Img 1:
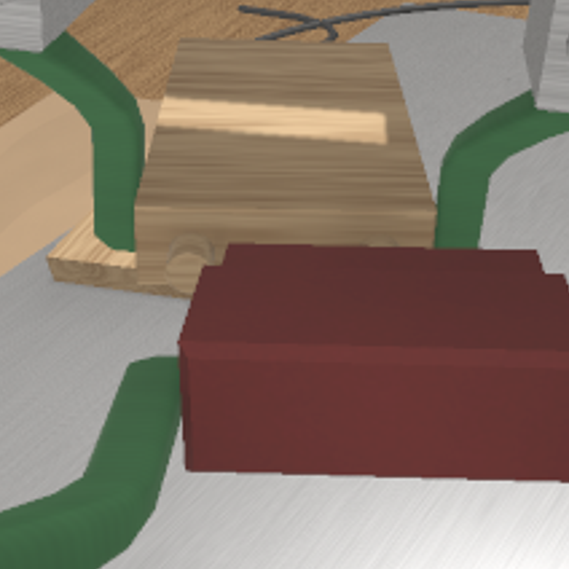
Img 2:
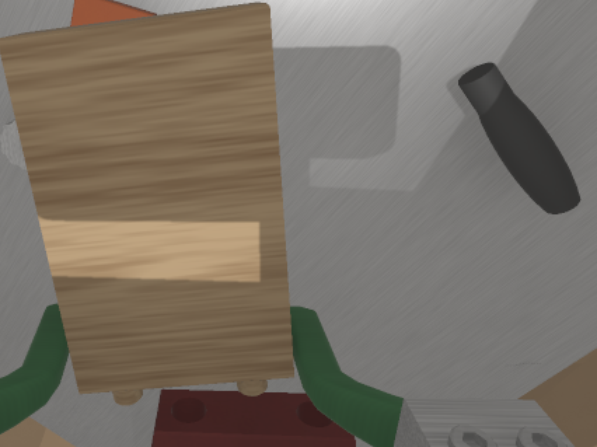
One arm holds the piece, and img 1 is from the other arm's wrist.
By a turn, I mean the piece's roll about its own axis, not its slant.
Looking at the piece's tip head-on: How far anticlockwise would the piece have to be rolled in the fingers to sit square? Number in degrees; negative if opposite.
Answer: -2.0
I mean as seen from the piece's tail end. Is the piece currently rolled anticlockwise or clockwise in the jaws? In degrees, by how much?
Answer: 2.0 degrees clockwise
